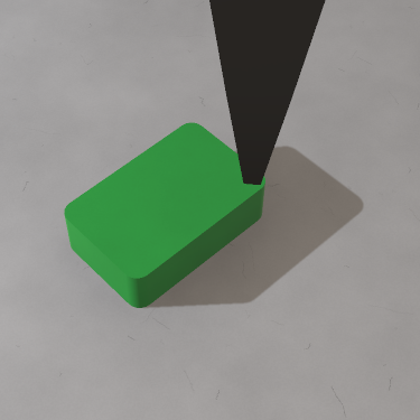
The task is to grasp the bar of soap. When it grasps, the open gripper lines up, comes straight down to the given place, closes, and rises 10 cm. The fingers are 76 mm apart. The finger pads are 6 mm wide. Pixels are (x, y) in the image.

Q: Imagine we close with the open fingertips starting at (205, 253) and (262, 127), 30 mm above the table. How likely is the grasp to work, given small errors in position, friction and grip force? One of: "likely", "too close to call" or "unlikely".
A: unlikely
